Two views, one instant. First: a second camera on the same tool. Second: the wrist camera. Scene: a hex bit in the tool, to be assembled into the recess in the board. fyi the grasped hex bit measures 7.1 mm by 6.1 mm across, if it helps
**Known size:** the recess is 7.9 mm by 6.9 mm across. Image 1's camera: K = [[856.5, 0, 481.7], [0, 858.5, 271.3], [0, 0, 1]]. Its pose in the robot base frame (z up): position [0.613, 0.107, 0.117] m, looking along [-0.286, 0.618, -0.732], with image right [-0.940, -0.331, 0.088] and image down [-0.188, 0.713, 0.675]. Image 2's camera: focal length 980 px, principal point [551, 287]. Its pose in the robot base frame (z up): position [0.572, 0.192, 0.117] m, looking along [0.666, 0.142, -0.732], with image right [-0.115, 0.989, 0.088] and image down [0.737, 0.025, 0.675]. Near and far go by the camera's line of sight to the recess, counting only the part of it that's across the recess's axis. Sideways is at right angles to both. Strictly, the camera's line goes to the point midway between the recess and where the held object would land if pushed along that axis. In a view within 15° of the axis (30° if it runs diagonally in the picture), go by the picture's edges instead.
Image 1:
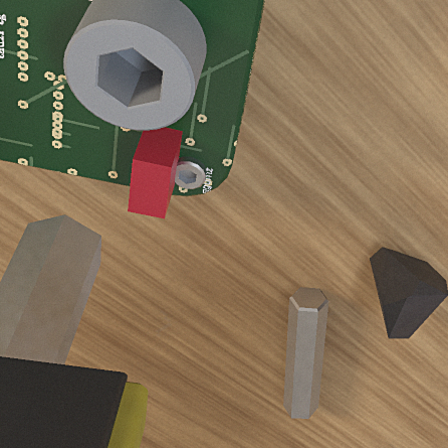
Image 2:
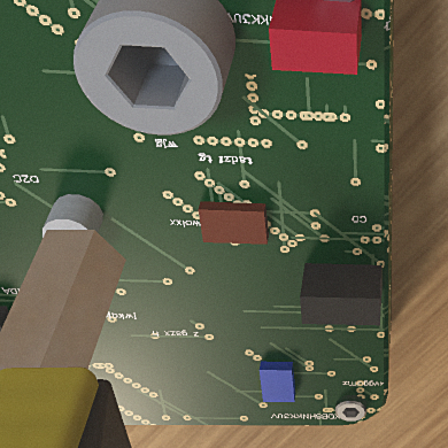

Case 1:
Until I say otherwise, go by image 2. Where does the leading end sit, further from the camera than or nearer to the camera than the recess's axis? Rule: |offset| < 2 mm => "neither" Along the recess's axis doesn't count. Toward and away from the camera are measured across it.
neither
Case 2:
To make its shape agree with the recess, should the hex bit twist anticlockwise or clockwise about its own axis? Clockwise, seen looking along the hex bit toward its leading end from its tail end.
clockwise
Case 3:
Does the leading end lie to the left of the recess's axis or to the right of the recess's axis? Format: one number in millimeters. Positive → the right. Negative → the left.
0.4
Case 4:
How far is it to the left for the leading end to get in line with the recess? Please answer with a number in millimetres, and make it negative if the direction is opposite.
0.4
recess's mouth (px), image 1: [129, 79]
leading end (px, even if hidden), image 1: [66, 241]
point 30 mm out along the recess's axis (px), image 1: [58, 251]
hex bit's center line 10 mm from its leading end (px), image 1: [34, 319]
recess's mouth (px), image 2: [148, 77]
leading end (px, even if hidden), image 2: [81, 255]
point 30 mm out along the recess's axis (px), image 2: [67, 274]
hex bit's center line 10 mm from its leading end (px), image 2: [45, 345]
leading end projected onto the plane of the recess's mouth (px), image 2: [153, 76]
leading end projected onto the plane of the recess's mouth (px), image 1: [131, 84]
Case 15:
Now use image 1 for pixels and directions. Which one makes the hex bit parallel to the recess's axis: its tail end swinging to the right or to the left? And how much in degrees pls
0°
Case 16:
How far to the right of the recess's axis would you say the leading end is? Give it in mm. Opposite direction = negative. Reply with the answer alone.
0.3
